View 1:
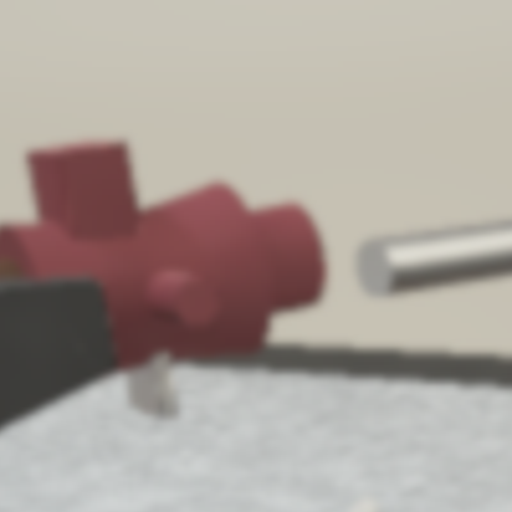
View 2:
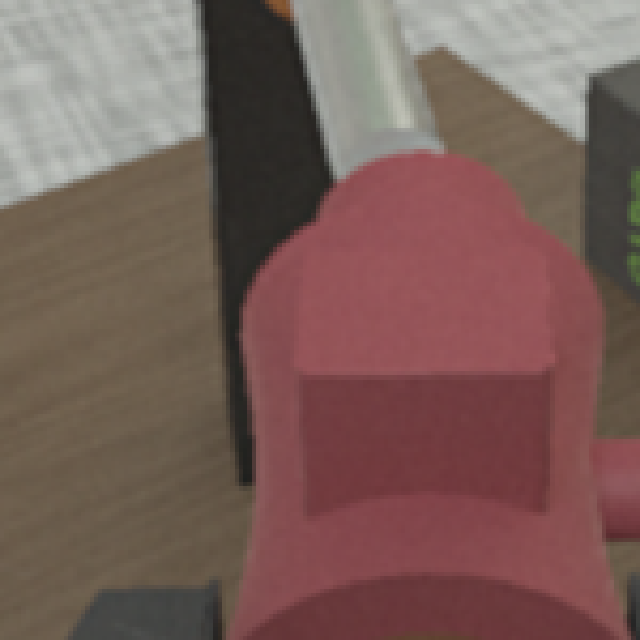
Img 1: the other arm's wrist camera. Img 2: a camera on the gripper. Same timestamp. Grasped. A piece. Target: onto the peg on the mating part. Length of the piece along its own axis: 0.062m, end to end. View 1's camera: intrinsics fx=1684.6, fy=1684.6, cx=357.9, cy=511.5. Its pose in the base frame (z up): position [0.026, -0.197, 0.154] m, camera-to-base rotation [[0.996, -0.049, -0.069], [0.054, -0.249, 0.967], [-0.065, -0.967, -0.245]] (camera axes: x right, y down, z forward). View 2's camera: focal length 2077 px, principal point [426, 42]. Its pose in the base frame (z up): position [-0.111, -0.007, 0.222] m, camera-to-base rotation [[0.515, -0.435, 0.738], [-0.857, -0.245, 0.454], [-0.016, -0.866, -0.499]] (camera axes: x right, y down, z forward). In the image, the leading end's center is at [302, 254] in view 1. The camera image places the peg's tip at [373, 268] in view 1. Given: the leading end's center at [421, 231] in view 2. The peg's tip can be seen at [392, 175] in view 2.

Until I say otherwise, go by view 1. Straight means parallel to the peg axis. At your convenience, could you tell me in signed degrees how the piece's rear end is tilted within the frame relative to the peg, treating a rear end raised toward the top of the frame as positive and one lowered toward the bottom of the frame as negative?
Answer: -4°
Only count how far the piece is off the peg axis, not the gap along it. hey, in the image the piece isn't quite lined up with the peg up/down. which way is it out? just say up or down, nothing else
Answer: up
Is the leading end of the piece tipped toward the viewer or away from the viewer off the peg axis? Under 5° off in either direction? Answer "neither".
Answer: toward
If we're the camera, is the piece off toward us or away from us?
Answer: toward us
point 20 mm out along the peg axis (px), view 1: [270, 283]
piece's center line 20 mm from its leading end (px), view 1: [184, 279]
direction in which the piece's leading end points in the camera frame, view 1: [0.87, -0.25, 0.43]
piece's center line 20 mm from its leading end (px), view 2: [424, 415]
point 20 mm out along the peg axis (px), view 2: [433, 318]
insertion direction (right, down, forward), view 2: [-0.17, -0.49, 0.86]
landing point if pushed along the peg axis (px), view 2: [393, 137]
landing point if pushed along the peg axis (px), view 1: [372, 244]
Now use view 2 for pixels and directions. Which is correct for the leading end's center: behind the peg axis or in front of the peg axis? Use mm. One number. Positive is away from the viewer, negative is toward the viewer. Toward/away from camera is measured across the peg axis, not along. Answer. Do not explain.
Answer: -3.6
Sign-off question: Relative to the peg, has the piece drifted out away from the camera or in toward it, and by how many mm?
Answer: In toward the camera, 3.6 mm
